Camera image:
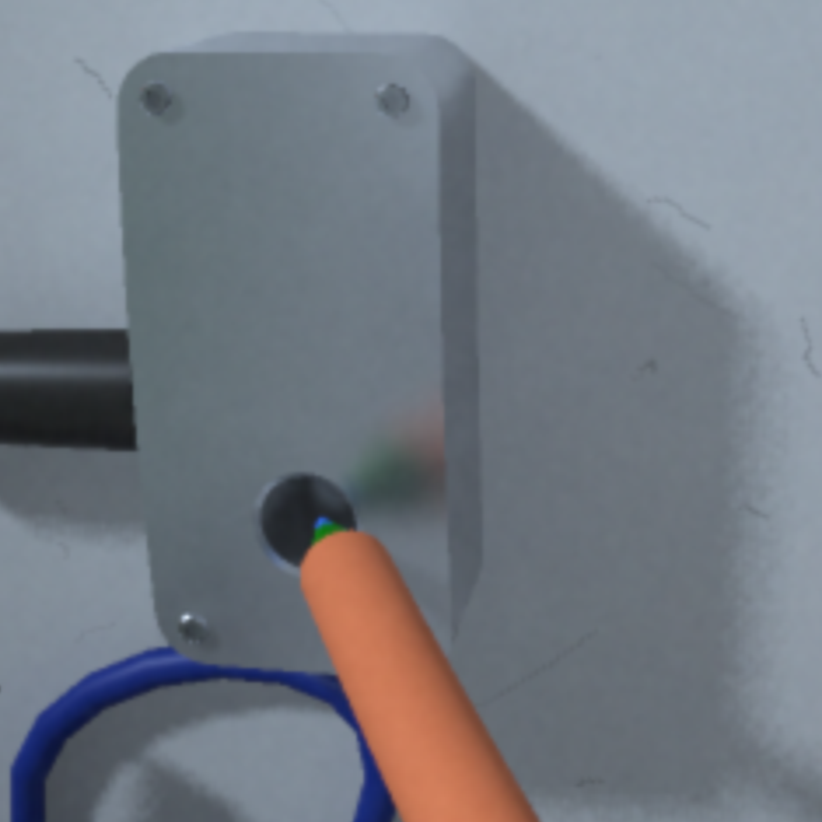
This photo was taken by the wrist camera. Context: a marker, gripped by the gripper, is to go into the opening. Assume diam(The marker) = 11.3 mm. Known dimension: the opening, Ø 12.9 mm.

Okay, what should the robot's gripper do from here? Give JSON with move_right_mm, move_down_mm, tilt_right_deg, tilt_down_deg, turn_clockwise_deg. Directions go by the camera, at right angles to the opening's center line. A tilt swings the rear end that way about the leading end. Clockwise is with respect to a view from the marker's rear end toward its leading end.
{"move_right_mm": -2.9, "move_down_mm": 1.7, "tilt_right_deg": -26, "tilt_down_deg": -5, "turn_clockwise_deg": 0}
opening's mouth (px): (306, 526)
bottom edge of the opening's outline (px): (311, 572)
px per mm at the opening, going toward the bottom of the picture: 7.3
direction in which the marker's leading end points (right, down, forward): [-0.45, -0.29, 0.84]
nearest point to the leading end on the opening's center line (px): (301, 534)
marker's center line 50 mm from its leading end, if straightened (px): (198, 714)
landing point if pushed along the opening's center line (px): (327, 514)
